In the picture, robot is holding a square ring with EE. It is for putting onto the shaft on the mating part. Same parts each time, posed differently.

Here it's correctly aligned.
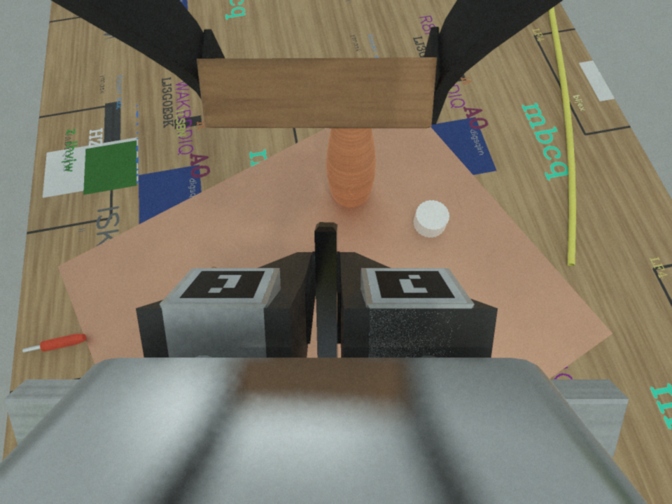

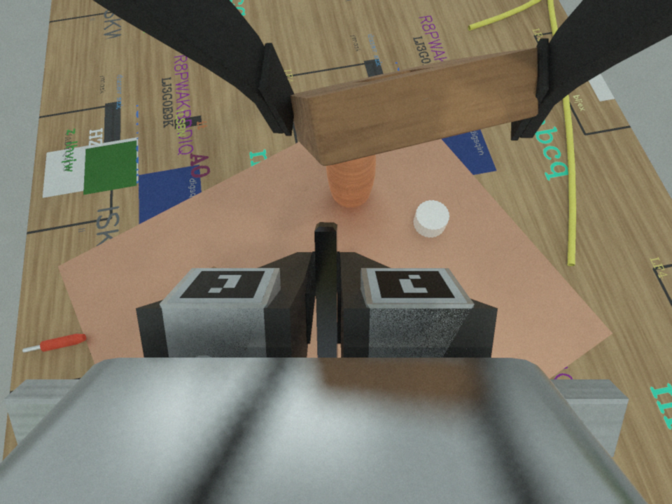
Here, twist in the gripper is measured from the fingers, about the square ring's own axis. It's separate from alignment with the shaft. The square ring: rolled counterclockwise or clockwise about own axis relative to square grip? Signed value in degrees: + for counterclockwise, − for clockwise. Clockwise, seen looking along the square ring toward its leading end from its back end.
21
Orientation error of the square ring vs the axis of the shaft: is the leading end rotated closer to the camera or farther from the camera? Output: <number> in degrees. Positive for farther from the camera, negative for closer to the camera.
1

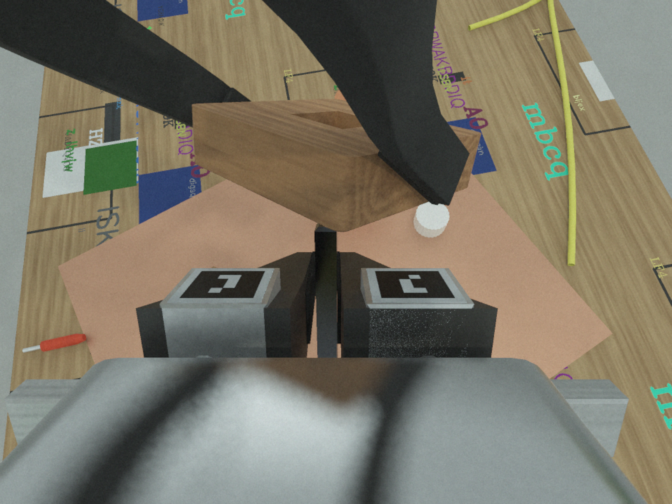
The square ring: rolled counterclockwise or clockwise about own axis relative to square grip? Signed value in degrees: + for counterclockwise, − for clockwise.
0
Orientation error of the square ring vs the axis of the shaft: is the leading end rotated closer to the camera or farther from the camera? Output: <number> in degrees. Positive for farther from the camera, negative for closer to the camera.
5

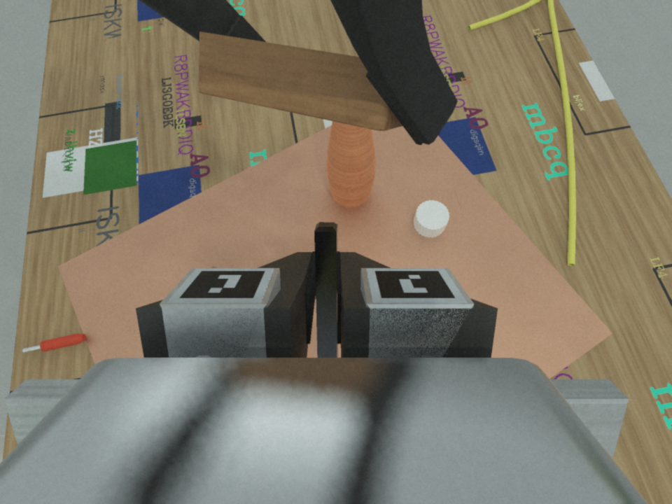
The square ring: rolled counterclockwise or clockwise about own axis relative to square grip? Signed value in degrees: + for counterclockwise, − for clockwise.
28
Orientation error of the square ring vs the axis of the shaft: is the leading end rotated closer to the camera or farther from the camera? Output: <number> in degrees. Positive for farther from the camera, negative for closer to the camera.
2

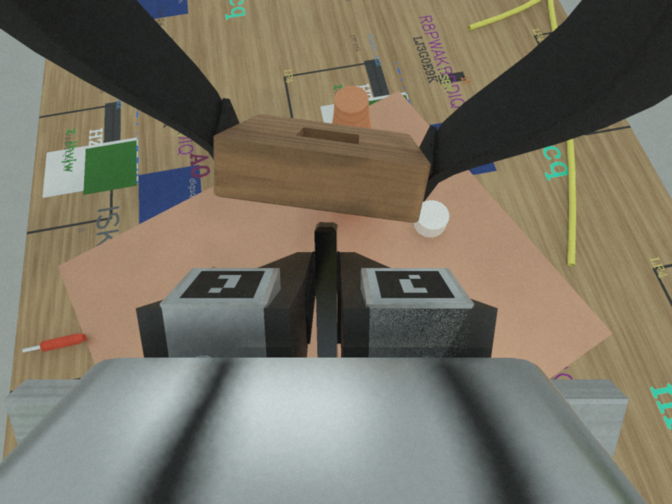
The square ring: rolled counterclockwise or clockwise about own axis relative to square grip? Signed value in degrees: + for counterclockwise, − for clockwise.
0
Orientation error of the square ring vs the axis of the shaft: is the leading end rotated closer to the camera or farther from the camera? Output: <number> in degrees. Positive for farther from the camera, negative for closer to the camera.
2
